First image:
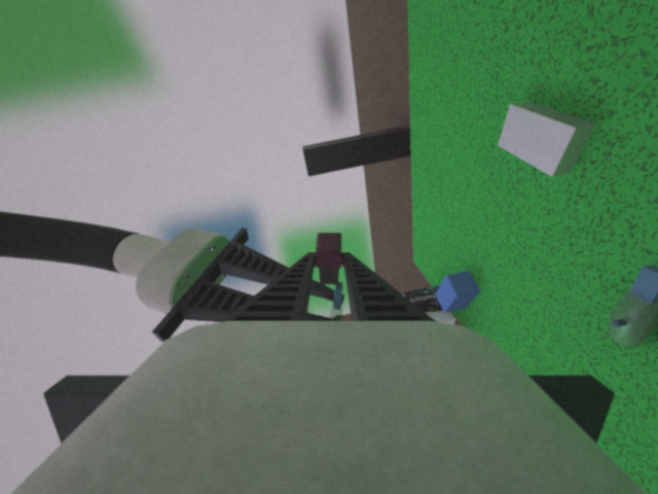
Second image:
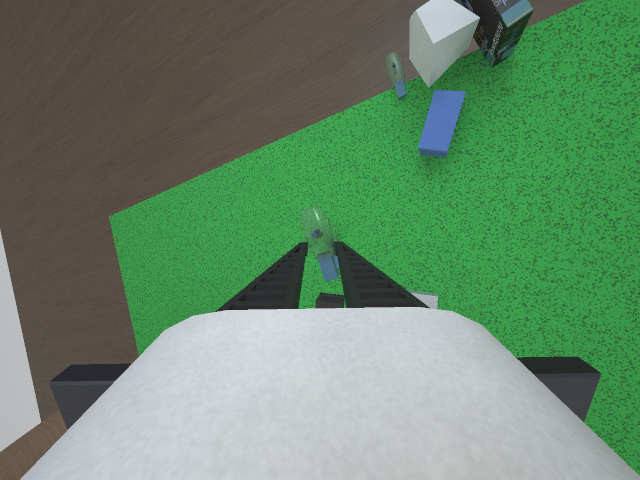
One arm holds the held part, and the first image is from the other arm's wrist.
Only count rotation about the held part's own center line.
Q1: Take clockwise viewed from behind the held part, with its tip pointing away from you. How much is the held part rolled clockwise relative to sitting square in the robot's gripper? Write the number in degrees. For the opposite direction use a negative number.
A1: 13
